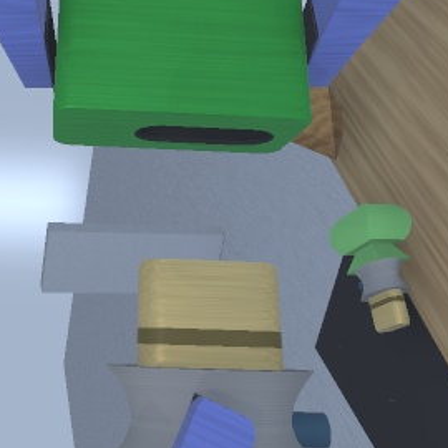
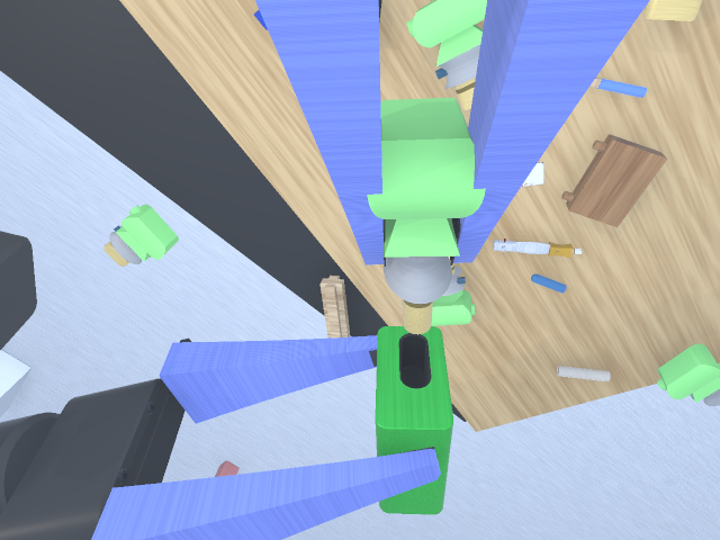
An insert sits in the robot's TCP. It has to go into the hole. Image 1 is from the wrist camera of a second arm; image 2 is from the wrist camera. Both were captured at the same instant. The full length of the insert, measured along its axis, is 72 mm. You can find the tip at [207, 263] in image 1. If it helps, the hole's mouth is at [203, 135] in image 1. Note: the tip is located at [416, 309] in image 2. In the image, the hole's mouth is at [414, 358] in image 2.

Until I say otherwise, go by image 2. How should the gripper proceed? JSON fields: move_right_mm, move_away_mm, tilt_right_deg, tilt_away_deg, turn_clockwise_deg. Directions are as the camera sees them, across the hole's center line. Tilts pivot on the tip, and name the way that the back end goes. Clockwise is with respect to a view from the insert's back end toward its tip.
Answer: {"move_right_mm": 0.0, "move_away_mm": 0.0, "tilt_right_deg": 0, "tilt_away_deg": 0, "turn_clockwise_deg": 0}
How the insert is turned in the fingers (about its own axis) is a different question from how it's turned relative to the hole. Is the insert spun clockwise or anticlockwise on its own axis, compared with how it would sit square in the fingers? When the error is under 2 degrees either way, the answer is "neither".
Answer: neither
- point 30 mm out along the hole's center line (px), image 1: [207, 278]
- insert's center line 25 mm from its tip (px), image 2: [417, 254]
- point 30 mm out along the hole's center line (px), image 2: [416, 302]
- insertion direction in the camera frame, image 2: [0.05, 0.81, 0.59]
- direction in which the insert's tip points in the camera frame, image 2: [0.05, 0.81, 0.59]
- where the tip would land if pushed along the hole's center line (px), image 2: [414, 358]
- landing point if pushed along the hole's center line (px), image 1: [204, 135]
